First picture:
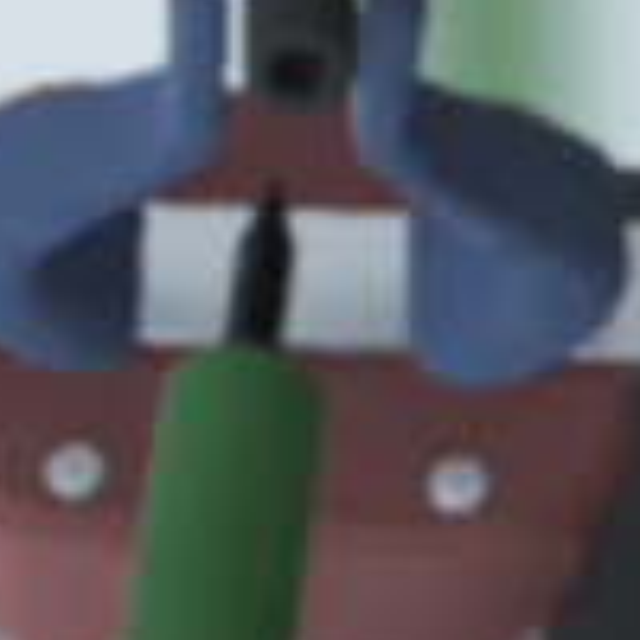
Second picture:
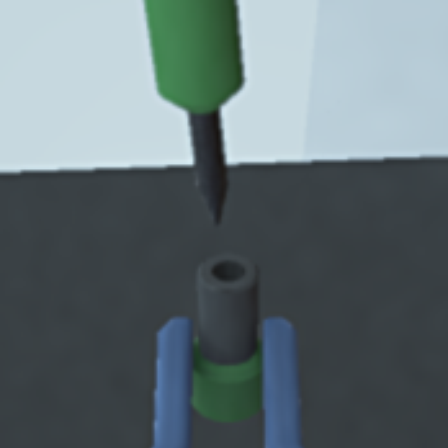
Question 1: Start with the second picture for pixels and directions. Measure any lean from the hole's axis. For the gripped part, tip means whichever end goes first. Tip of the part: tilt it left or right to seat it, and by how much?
Left by 5°
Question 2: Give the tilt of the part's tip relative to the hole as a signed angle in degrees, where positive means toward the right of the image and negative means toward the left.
+5°
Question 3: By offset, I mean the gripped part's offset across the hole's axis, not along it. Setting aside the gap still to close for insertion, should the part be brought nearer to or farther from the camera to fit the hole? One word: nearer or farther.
farther
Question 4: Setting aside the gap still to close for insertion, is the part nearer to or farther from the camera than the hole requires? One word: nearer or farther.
nearer
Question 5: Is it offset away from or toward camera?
Toward
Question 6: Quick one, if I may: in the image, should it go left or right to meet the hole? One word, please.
right
